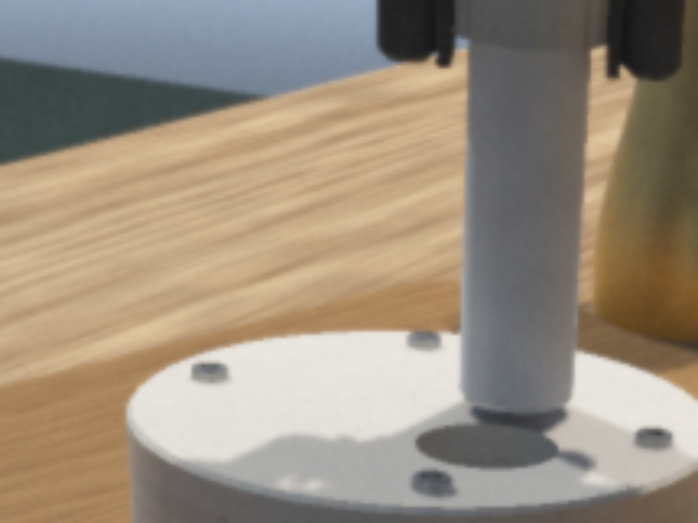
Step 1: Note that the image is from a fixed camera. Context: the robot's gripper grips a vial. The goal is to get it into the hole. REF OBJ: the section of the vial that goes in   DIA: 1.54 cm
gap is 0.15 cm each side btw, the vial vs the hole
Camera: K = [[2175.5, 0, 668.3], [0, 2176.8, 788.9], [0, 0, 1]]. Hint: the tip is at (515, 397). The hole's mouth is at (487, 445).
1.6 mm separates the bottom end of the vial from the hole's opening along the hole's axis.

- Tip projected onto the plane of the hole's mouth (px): (515, 409)
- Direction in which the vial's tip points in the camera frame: [-0.07, 0.89, 0.45]
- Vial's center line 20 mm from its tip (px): (521, 248)
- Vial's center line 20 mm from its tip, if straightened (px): (521, 248)
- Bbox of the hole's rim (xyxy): [415, 423, 559, 469]
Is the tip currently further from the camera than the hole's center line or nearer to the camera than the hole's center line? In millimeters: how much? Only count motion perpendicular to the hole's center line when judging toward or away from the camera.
16 mm further
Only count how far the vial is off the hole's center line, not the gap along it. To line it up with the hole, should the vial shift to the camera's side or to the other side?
the camera's side
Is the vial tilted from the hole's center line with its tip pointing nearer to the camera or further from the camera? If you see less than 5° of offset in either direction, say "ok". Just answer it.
ok
